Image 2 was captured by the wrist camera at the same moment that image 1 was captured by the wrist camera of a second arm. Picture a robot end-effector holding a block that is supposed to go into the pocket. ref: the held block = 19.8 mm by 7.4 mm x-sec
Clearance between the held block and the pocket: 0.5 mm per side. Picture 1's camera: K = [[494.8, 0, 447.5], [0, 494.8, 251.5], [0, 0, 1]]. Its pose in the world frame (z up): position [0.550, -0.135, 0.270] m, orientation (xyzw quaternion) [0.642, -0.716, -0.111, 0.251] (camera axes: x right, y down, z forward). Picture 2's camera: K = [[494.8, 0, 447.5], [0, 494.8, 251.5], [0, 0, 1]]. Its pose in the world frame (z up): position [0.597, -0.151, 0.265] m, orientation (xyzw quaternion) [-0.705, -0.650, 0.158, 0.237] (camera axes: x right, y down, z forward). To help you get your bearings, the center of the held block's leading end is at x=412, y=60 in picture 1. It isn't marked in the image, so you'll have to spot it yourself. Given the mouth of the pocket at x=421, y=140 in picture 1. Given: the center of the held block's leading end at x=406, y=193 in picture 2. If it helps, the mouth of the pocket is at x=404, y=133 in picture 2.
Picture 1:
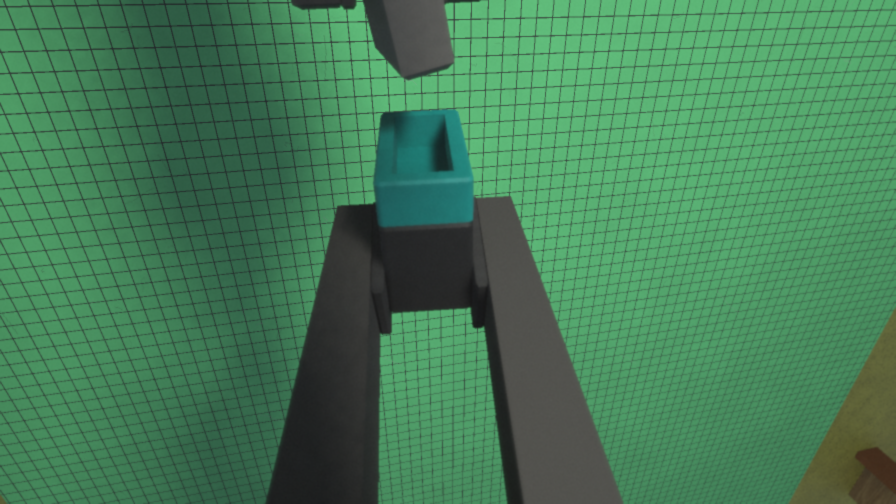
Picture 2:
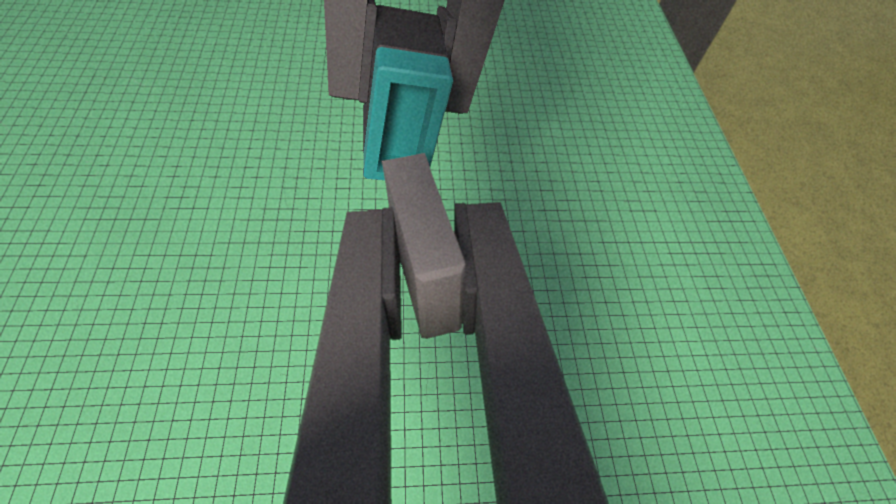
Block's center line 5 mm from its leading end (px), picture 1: x=404, y=24
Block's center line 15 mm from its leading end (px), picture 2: x=425, y=255

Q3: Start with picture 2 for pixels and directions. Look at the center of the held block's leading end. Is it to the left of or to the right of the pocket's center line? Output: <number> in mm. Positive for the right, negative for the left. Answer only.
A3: -0.8

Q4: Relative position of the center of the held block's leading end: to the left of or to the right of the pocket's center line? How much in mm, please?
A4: 0.8 mm left
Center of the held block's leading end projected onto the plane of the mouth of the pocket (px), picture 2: x=403, y=157

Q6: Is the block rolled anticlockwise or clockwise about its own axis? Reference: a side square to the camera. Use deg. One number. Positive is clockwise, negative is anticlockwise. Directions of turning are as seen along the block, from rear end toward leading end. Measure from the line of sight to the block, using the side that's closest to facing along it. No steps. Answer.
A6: 8
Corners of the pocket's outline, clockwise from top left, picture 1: x=394, y=116, x=444, y=114, x=454, y=170, x=391, y=174
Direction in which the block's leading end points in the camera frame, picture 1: [0.19, 0.79, 0.59]

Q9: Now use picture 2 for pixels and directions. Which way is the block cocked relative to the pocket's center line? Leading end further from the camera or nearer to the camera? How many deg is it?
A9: 3° nearer

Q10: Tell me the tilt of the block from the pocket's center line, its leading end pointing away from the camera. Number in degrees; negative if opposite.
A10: -3
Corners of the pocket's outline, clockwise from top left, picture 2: x=390, y=82, x=437, y=88, x=416, y=175, x=376, y=171
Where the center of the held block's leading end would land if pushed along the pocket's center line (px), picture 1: x=416, y=125

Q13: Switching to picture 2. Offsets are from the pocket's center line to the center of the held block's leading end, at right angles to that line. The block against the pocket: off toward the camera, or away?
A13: away

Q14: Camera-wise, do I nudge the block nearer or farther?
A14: nearer

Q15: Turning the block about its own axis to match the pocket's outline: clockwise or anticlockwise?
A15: Clockwise

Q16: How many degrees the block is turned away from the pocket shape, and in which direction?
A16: 14° counterclockwise

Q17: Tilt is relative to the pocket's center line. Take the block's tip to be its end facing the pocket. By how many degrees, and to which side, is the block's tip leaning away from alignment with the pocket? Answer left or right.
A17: 9 degrees, left

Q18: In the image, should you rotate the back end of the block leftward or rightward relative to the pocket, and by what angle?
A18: Leftward, 9°
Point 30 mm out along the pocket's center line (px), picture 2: x=416, y=254

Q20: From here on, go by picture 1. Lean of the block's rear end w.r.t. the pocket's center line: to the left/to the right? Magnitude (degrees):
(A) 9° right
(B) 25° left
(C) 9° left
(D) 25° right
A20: C
